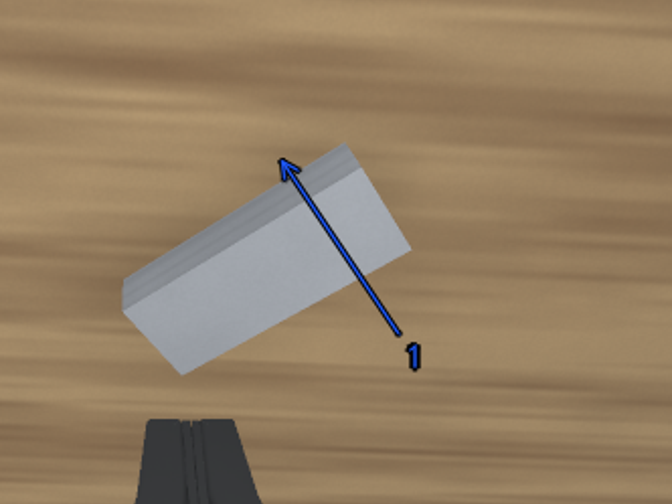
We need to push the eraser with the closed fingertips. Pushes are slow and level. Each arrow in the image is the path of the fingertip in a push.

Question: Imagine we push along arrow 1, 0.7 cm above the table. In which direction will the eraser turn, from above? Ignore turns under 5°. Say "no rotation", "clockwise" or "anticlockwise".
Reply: anticlockwise
